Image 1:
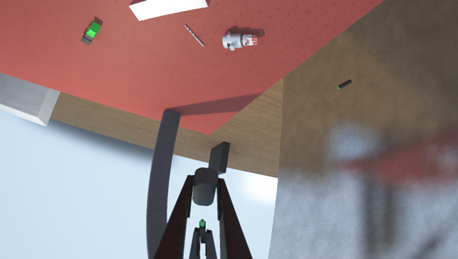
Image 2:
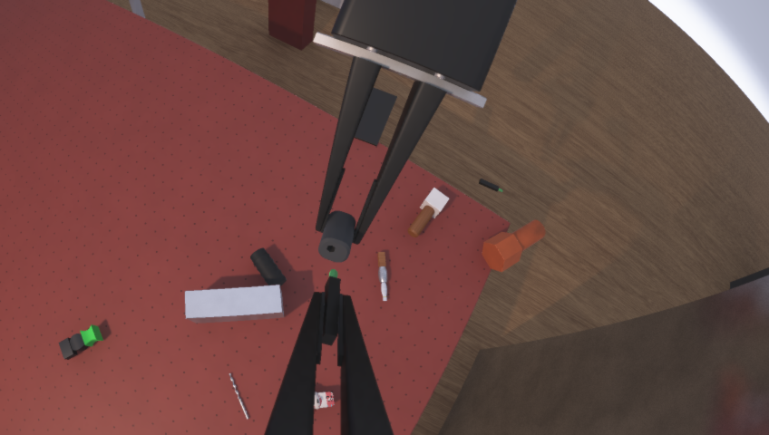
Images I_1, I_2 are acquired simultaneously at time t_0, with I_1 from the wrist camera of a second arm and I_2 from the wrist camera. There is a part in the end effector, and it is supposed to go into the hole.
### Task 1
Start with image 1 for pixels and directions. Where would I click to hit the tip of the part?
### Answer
(202, 220)
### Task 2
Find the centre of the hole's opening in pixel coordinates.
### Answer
(200, 200)
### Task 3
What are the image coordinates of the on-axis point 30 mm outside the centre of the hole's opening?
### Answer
(198, 219)
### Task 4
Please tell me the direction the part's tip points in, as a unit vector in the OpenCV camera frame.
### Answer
[0.07, -0.80, -0.59]
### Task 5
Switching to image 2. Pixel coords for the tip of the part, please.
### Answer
(333, 271)
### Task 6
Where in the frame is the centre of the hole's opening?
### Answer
(331, 248)
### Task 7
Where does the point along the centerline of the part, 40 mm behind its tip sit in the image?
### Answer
(328, 339)
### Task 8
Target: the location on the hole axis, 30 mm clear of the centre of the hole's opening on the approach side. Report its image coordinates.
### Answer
(320, 288)
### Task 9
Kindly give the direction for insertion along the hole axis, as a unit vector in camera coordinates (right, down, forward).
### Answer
[0.05, -0.54, 0.84]
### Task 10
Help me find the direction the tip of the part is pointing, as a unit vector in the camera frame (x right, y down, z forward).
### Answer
[-0.05, -0.57, 0.82]
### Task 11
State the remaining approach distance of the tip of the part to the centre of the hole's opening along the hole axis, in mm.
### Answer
21.9 mm
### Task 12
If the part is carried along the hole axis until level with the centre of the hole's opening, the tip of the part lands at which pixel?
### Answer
(340, 243)
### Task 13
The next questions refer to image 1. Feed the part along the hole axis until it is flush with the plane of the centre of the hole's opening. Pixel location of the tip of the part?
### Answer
(204, 206)
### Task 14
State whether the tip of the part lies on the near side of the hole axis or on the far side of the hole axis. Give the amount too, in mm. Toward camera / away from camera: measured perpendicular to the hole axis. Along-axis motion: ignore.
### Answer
Near side, 5.1 mm
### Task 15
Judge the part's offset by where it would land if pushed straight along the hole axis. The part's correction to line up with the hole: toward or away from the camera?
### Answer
Away
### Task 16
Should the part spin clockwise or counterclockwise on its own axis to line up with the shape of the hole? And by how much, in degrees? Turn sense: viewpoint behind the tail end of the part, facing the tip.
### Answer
Unclear from this view: probably between 30 degrees clockwise and 9 degrees counterclockwise. I'd look again from closer, or from another side.
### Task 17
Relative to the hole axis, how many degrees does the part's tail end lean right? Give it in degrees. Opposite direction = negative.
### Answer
6
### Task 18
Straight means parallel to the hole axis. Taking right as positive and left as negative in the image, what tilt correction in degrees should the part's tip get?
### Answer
6°
